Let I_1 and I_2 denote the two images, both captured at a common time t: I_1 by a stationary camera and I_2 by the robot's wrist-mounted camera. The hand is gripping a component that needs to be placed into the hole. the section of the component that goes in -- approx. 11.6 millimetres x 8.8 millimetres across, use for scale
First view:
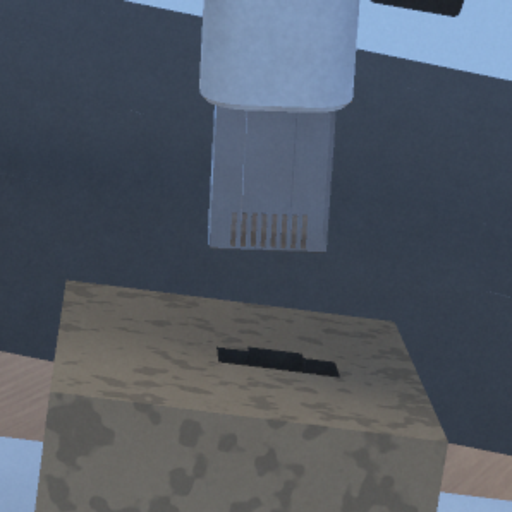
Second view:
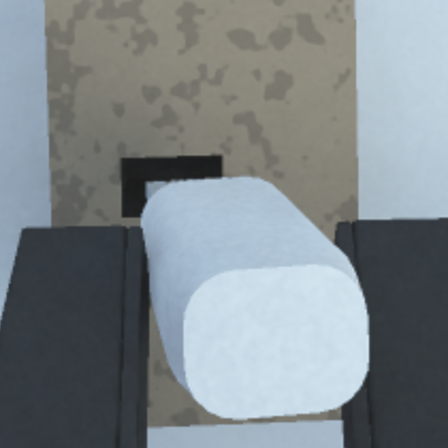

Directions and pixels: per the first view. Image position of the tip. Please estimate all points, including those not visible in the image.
[266, 241]

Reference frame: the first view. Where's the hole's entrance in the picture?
[277, 362]

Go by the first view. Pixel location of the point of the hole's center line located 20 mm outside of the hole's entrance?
[306, 169]

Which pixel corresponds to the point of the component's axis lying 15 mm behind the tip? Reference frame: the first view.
[275, 96]

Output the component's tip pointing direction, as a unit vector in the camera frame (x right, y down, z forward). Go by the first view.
[-0.03, 0.92, 0.40]

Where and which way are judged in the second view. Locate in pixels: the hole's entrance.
[172, 186]

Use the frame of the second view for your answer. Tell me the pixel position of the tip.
[199, 209]

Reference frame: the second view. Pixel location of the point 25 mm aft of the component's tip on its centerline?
[229, 260]

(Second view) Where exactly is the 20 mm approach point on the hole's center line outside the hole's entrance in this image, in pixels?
[172, 247]

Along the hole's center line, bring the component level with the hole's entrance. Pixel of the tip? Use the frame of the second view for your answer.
[196, 174]

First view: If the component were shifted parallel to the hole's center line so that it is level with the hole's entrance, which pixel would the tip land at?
[249, 361]

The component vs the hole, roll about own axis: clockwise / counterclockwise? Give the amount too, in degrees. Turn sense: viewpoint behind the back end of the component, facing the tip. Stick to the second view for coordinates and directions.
0°

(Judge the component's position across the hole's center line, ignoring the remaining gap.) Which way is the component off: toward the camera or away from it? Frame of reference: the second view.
Toward the camera, 1 mm.

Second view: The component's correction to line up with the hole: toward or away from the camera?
Away

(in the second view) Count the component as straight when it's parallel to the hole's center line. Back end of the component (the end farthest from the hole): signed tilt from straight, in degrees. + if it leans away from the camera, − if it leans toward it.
-9°

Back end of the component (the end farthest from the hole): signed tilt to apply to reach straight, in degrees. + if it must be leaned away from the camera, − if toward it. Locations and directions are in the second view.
9°

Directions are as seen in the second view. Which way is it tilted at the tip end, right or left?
left

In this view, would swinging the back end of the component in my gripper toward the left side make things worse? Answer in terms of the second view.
No

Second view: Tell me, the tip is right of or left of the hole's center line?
right

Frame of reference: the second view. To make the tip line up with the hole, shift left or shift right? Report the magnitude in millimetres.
3 mm left
